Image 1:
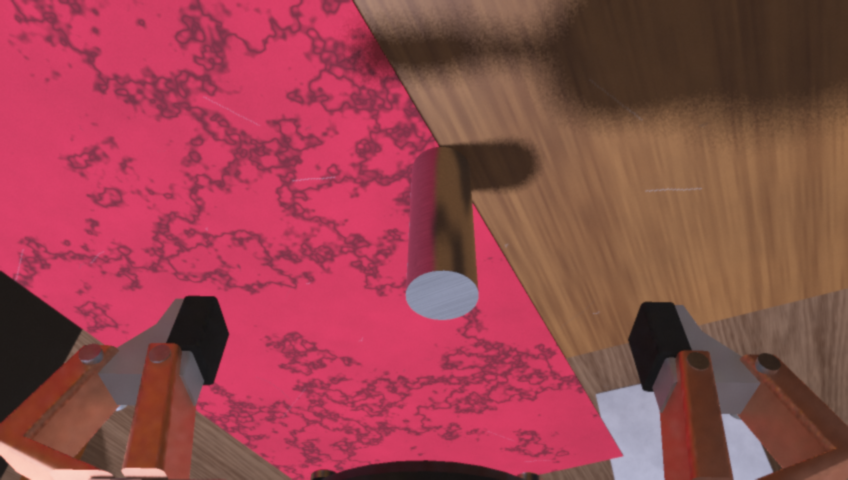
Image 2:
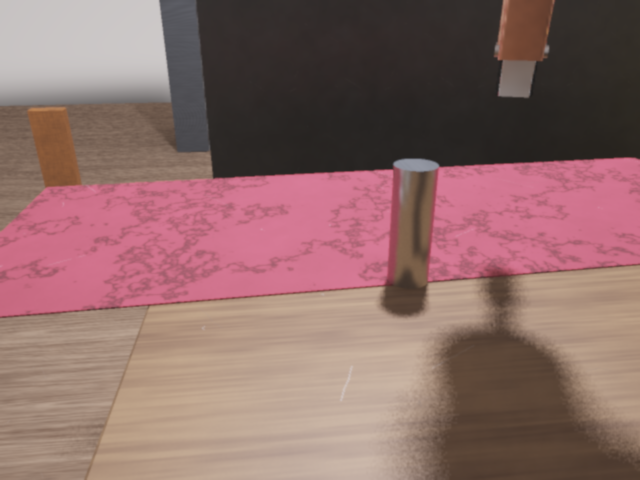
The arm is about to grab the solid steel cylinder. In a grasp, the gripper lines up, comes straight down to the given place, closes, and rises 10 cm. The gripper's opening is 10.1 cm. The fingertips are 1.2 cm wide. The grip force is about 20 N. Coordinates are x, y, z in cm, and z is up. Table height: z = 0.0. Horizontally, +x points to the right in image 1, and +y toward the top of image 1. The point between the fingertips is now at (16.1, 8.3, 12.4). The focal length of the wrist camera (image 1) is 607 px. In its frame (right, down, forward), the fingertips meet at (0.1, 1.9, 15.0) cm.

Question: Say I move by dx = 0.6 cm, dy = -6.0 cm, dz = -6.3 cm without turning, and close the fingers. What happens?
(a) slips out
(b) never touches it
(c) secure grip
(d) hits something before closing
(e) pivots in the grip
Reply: a

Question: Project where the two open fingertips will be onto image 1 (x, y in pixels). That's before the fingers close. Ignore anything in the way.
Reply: (315, 293) and (574, 296)
